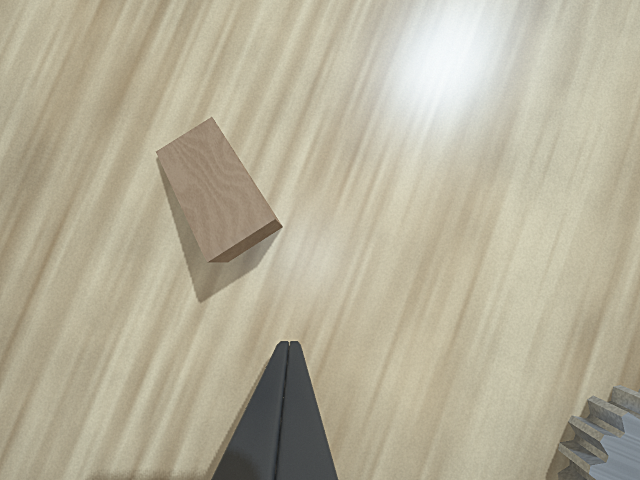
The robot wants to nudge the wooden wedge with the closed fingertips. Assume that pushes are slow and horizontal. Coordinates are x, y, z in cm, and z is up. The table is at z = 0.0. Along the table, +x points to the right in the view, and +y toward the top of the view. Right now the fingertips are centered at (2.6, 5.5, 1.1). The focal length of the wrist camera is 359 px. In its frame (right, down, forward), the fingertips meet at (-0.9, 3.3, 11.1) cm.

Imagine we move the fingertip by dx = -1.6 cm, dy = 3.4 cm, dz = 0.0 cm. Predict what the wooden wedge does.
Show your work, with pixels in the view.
The push goes from (289, 345) to (240, 234).
In the view, it goes mostly up.
The center of mass is at (223, 200).
The push's line passes through the center of mass.
Pushing up, through the center of mass, slides it with almost no turn.
Answer: It slides along with almost no turn.
